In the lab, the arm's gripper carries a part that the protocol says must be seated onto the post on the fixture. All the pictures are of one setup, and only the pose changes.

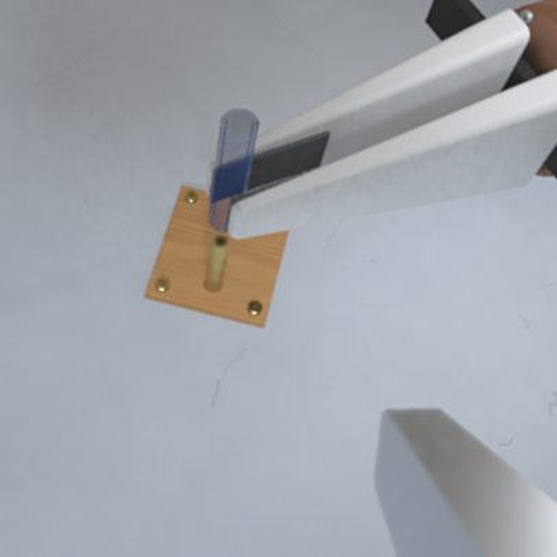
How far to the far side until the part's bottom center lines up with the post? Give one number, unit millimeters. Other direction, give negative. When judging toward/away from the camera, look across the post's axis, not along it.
0

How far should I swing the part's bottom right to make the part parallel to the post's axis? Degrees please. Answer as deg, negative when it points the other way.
0.0
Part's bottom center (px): [223, 220]
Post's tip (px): [220, 240]

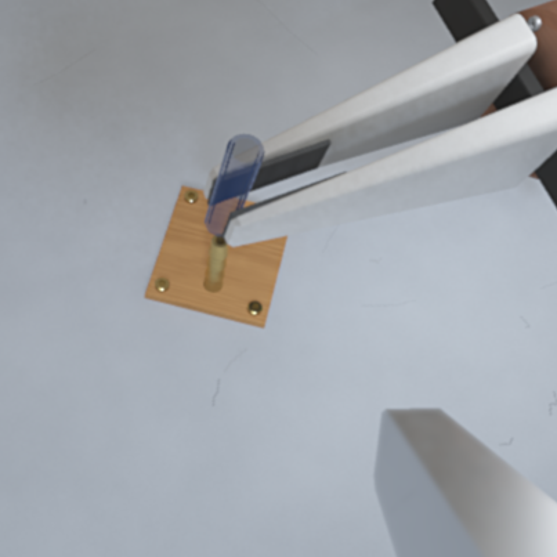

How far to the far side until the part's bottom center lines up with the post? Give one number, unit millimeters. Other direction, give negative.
-1

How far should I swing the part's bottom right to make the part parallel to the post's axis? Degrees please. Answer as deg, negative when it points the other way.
+4.7
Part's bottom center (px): [220, 222]
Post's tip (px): [220, 240]

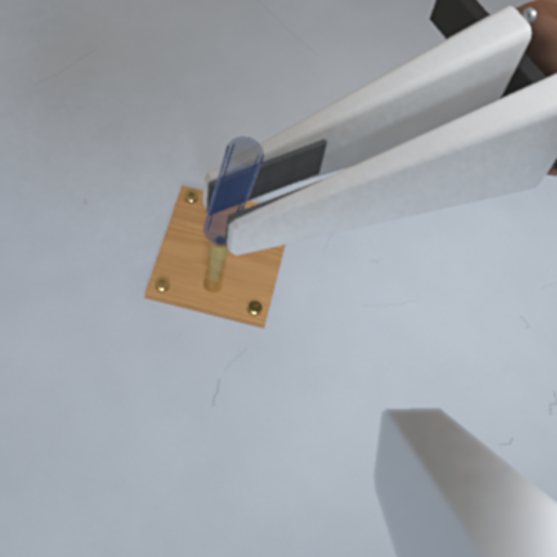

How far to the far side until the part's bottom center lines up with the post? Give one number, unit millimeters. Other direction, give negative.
+3

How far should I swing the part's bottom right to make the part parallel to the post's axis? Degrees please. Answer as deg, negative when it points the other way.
+4.6
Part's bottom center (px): [219, 230]
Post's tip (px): [220, 240]

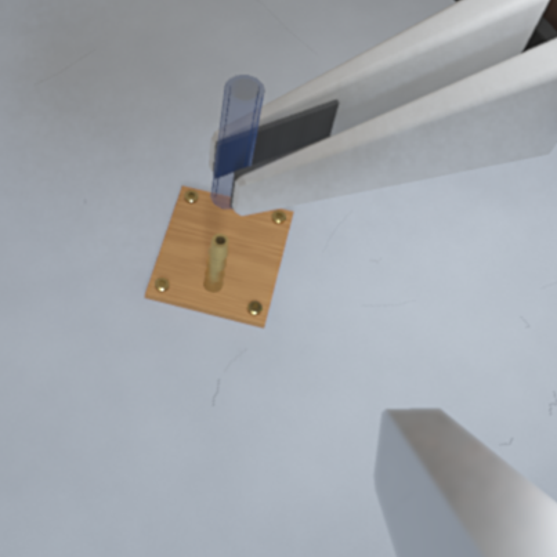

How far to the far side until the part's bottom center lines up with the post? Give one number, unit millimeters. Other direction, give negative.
0

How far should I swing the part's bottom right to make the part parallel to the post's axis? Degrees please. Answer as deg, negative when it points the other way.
-0.2
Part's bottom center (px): [227, 196]
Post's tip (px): [220, 240]

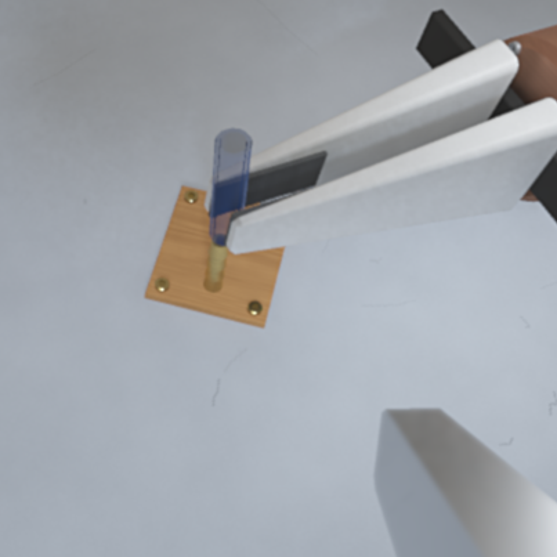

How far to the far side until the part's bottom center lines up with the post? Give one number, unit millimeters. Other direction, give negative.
+1

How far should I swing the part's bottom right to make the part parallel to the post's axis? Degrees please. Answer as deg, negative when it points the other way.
-2.6
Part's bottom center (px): [225, 233]
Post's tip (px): [220, 240]

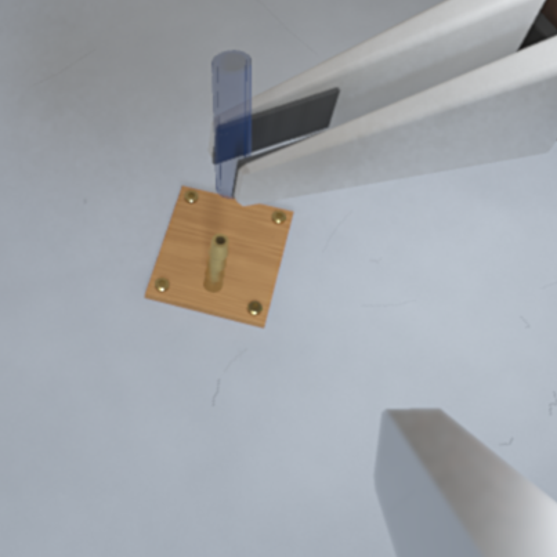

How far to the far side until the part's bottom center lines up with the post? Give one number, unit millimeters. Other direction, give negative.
-1

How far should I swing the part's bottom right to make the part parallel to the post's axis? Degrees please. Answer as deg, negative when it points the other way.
-7.6
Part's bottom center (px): [232, 187]
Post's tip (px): [220, 240]

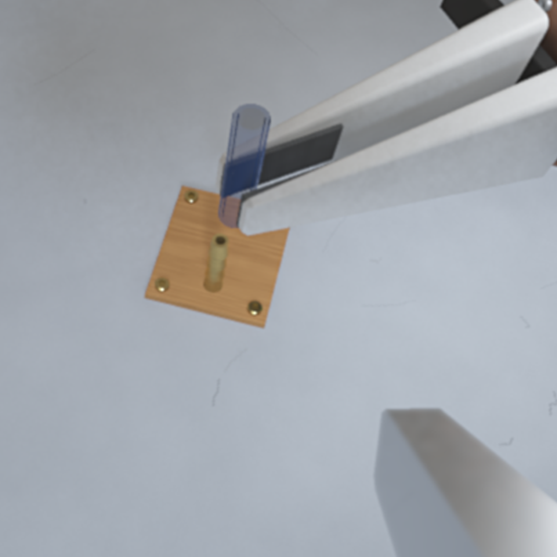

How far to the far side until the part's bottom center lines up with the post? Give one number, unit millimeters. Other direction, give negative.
0

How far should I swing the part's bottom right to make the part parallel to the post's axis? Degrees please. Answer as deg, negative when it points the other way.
-0.2
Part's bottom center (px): [234, 215]
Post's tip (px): [220, 240]

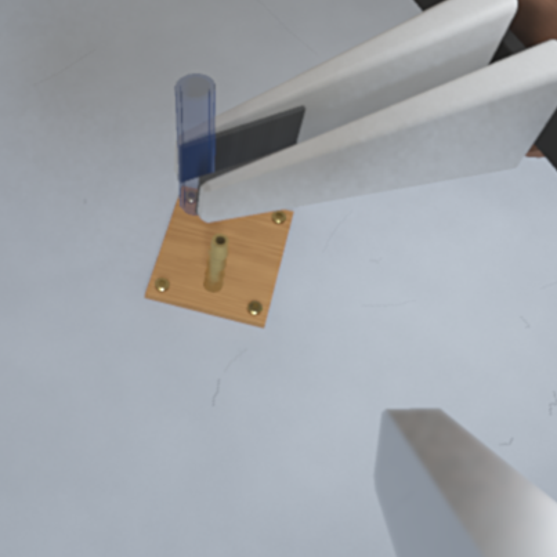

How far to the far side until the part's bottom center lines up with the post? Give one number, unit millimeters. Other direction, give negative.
+6

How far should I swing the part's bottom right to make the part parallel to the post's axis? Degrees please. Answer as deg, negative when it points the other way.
-4.7
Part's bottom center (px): [196, 202]
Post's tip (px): [220, 240]
